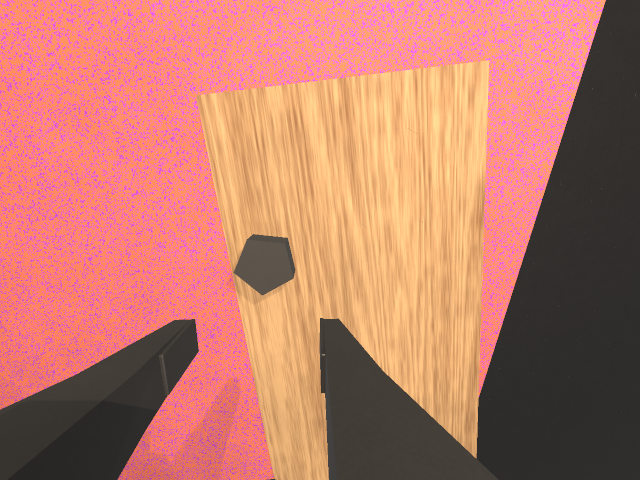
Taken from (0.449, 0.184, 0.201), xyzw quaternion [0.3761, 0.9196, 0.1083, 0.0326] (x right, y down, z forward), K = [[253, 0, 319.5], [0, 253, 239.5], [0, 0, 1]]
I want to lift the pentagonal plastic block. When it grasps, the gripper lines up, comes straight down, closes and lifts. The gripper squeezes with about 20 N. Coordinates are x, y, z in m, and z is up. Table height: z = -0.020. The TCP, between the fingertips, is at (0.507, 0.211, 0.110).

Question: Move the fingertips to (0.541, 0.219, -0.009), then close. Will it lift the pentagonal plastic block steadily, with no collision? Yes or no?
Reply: No

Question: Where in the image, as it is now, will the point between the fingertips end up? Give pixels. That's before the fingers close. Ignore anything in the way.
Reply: (268, 285)

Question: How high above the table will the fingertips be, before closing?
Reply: 0.011 m
